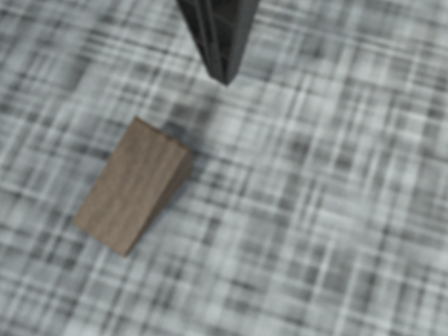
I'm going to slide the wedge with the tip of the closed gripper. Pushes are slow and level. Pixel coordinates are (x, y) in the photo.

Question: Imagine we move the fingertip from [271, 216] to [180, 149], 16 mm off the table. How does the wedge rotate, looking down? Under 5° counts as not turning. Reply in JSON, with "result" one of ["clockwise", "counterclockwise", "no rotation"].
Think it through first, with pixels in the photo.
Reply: In the photo, it goes mostly left.
The center of mass is at [140, 178]. Projected to the push's height, it's at [137, 170].
The push's line passes above the center of mass.
Pushing left, above the center of mass, turns it counterclockwise.
Answer: {"result": "counterclockwise"}
